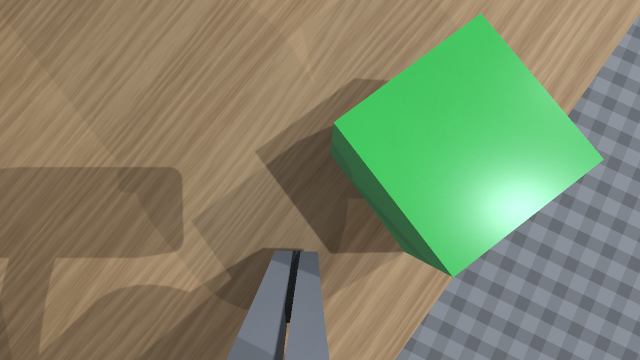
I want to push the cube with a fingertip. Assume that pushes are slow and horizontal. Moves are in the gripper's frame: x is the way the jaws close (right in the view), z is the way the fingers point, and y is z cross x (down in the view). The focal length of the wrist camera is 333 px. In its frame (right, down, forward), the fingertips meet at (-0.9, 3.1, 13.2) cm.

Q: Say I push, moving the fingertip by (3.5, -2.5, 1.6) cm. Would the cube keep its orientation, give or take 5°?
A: Yes

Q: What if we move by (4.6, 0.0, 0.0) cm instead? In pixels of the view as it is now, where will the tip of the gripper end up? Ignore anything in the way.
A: (413, 261)
